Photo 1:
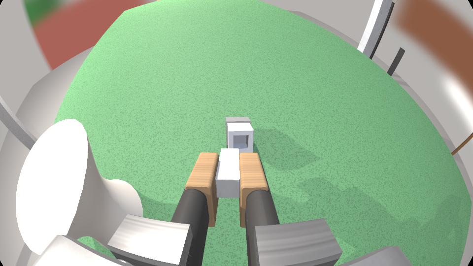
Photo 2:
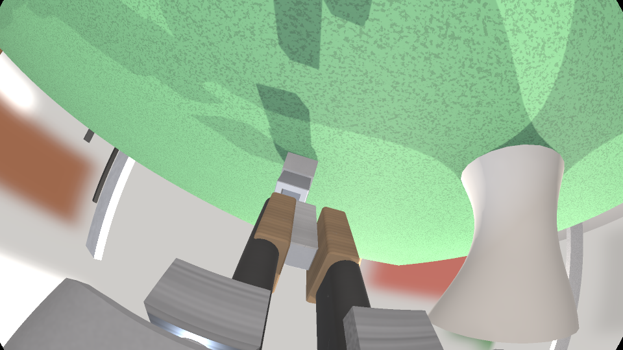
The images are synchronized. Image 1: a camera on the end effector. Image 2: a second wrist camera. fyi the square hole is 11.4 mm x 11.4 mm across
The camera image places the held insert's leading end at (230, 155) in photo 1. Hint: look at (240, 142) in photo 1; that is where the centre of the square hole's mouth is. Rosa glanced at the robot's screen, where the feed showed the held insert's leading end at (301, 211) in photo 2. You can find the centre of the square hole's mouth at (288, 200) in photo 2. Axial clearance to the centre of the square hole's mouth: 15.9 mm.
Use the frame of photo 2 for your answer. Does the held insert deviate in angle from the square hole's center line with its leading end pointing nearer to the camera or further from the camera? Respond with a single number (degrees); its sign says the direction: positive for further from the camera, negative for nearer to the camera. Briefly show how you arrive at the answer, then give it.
Leading end at (301, 211)
30 mm back along its center line: (299, 246)
If it were straight, that would be at (294, 245)
The difference has a component of 0.1 px further from the camera
At about 2.09 px/mm, that's 0.1 / 2.09 = 0.0 mm
Its rear end leans asin(0.0 / 30) = 0° that way
Answer: 0
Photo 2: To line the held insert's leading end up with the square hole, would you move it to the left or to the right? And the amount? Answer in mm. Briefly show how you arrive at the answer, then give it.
Leading end at (301, 211), square hole at (288, 200)
Gap along the axis ≈ 15.9 mm
Pushed straight in, it lands at (304, 199)
Its miss has a component of 15.2 px to the right
Scale that way ≈ 1.74 px/mm
Offset = 15.2 / 1.74 = 8.7 mm
Answer: 8.7 mm left
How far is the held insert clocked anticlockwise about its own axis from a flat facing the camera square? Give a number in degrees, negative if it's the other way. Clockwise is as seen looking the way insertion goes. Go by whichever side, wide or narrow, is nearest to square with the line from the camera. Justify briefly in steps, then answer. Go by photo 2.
Across its leading end, its midline runs from (292, 209) to (311, 214)
Square to the camera, that would run from (291, 211) to (312, 212)
So it's rolled about 13° clockwise
Answer: -13
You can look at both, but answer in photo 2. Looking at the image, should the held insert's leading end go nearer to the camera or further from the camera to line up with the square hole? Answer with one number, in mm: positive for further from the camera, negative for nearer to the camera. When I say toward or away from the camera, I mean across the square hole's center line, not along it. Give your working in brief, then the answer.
Photo 2: leading end at (301, 211), square hole at (288, 200)
Photo 1: leading end at (230, 155), square hole at (240, 142)
Let g be the gap along the axis, d the offset away from photo 2's camera, and s the offset to the right in photo 2
s ≈ 8.7 mm
In photo 2 it looks 3.1 mm out along the axis: 0.41 g + 0.91 d - 0.08 s = 3.1
In photo 1 it looks 6.6 mm out along the axis: 0.36 g - 0.9 d - 0.23 s = 6.6
Solving: g = 16.1 mm, d = -3.1 mm
Answer: 3.1
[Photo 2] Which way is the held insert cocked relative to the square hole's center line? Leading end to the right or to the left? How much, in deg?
4 degrees left
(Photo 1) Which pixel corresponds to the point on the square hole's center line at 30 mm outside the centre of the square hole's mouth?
(245, 160)
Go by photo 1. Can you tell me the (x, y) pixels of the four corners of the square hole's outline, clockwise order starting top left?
(233, 135), (248, 135), (248, 149), (233, 149)
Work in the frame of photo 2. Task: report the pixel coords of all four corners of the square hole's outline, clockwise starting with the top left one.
(281, 188), (300, 194), (295, 211), (276, 205)
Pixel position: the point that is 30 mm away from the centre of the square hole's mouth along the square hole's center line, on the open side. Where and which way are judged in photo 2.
(278, 225)
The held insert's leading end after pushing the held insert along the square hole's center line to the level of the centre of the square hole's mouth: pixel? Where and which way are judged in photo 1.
(229, 146)
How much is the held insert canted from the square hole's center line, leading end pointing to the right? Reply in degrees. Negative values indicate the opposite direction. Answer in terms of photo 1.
4
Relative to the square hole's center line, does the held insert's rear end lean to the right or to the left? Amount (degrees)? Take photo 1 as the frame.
4 degrees left
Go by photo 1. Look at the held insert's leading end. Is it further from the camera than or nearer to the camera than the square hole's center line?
further
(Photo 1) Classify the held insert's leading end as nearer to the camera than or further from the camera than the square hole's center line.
further
